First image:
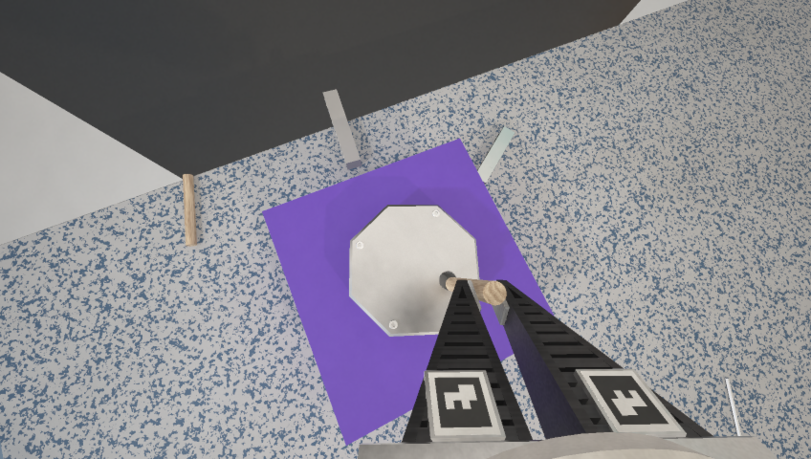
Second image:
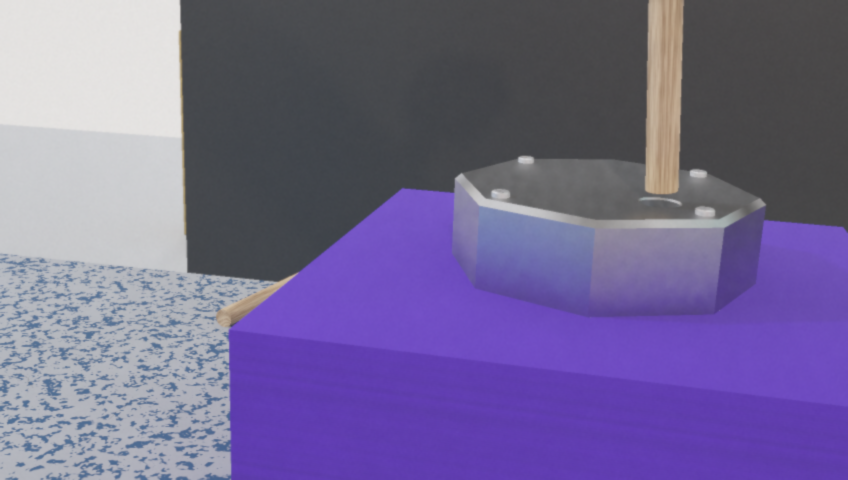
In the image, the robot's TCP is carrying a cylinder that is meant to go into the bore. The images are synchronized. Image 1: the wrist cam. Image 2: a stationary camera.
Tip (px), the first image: (452, 284)
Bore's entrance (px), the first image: (448, 280)
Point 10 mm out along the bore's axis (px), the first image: (452, 279)
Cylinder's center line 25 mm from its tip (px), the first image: (461, 286)
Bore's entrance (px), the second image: (659, 202)
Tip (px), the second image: (661, 189)
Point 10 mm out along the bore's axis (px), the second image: (662, 168)
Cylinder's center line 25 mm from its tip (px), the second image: (663, 102)
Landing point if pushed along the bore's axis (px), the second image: (660, 204)
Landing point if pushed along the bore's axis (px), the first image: (450, 284)

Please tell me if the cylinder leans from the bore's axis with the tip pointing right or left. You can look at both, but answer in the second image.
Right

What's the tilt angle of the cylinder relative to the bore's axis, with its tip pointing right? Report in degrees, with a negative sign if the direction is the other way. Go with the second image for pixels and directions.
4.3

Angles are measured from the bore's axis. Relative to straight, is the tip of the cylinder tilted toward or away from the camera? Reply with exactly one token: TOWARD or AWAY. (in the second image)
AWAY

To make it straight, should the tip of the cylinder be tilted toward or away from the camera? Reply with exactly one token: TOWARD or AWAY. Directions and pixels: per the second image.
TOWARD

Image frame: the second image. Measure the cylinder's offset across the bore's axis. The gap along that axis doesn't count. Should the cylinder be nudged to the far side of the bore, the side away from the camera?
Yes

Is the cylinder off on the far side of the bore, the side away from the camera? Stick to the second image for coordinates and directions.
No

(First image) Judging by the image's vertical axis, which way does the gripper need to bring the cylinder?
Up

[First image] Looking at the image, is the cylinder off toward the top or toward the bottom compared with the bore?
It's off toward the bottom of the image.
